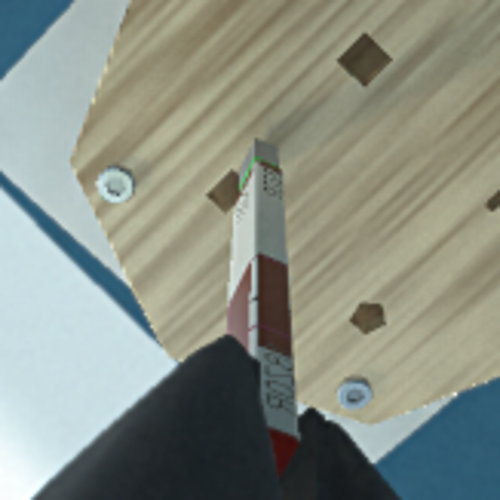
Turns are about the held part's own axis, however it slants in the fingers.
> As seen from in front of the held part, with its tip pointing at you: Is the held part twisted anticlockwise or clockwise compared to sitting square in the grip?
Clockwise

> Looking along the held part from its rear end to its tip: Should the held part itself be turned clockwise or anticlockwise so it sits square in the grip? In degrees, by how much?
20° clockwise
